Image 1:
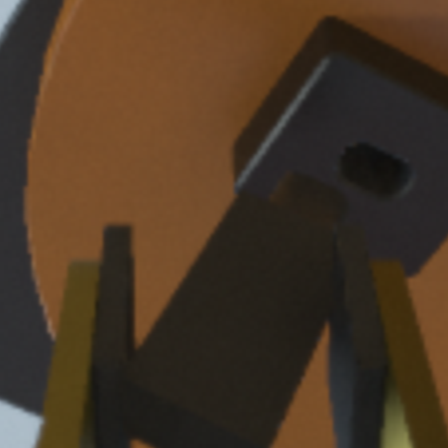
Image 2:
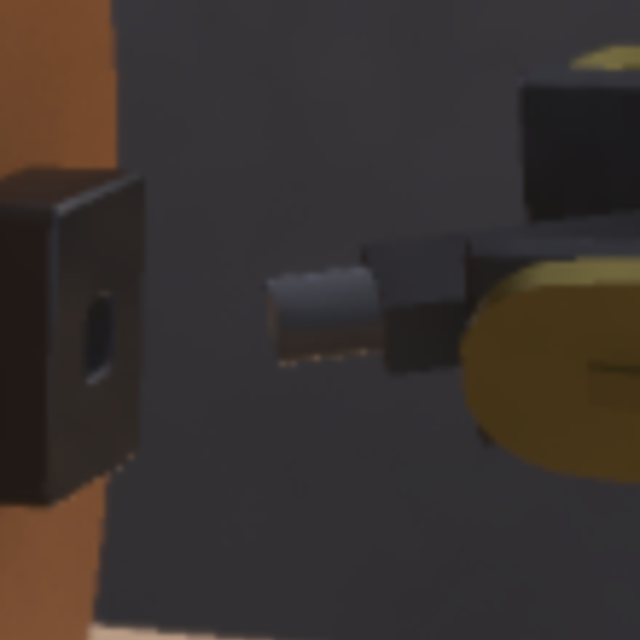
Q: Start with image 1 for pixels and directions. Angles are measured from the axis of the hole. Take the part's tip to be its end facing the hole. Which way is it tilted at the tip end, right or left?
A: right
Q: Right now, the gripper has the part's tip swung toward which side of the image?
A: Right
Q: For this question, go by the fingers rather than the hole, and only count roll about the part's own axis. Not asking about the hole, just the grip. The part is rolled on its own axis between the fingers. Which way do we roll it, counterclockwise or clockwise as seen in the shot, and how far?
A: Counterclockwise, 16°
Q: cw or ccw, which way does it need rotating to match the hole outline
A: cw
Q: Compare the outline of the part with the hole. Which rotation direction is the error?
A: Counterclockwise
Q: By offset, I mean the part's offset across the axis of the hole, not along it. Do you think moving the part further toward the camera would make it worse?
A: Yes
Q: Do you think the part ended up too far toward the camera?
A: Yes
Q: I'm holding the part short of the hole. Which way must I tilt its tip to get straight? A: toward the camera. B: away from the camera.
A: A
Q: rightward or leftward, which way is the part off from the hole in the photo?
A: leftward
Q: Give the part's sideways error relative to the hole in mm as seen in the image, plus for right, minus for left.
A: -6.1 mm
